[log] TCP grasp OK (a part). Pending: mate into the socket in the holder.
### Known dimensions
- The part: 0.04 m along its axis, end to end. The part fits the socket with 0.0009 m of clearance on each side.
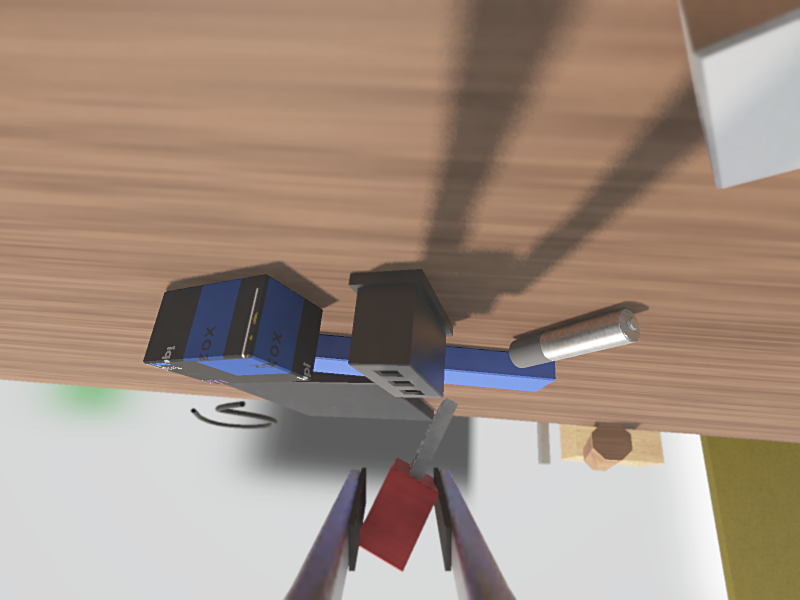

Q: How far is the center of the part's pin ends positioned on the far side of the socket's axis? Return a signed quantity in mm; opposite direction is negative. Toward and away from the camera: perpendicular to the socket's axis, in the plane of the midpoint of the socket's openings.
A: 1

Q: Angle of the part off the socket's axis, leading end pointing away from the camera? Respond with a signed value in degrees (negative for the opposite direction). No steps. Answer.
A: -7

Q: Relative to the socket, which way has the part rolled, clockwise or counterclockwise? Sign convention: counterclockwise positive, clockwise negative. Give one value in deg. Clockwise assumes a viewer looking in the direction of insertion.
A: -17

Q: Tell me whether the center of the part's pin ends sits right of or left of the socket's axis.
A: right

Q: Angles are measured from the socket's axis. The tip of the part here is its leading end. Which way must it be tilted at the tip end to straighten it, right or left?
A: left

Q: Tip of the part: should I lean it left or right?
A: Left.

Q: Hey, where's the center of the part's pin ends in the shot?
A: [448, 403]

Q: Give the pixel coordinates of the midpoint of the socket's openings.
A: [401, 383]

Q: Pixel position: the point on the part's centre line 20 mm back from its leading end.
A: [417, 468]

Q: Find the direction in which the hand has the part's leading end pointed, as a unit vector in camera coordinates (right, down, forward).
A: [0.46, -0.86, 0.23]

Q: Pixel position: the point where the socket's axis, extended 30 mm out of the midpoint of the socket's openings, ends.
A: [392, 494]

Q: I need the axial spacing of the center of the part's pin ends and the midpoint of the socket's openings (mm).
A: 5

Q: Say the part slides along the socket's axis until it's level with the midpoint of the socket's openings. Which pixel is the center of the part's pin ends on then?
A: [449, 388]
